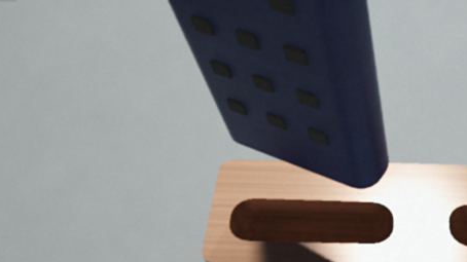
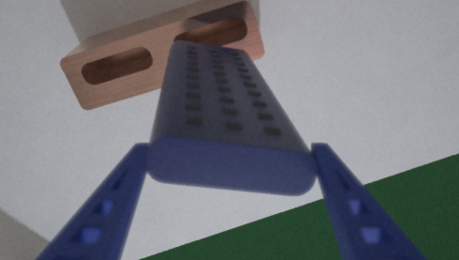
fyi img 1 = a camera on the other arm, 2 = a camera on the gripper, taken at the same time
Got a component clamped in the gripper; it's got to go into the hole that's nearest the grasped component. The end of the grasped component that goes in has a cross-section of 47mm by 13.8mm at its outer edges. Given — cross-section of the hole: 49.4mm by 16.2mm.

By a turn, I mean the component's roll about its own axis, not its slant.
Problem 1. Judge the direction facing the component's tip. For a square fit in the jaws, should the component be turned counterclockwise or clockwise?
clockwise

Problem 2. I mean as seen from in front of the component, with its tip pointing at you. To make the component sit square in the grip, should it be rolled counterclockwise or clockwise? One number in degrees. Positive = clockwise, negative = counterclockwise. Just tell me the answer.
10
